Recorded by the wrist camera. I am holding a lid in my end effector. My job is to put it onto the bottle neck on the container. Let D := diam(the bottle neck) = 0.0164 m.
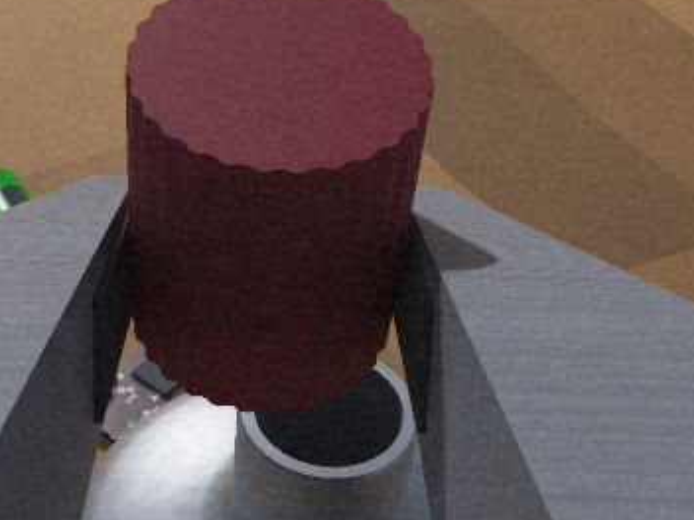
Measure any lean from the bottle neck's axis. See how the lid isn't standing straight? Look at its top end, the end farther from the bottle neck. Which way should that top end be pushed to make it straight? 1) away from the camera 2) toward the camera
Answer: 1
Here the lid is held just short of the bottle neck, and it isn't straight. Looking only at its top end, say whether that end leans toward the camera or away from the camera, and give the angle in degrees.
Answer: Toward the camera, 5°
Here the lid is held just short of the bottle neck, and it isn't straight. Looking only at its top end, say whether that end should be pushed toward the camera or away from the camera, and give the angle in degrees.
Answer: Away from the camera, 5°
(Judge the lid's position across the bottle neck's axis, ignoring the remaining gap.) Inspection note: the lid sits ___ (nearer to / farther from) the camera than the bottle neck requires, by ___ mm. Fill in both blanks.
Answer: Nearer to, 0.9 mm
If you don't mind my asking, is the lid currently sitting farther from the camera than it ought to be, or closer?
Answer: closer
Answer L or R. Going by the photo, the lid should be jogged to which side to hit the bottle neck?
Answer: R
